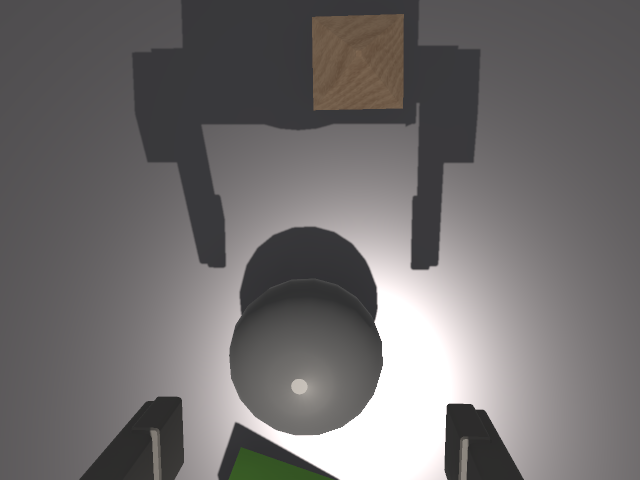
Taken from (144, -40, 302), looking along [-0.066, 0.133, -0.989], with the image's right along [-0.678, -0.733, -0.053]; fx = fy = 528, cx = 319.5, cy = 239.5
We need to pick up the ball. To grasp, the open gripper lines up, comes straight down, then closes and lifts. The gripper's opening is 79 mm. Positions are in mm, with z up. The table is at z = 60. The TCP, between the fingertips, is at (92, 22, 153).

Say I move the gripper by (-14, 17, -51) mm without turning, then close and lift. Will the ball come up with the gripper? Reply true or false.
false

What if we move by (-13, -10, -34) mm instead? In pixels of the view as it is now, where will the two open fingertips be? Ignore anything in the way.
(253, 393) and (471, 398)

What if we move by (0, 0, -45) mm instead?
(219, 373) and (423, 377)
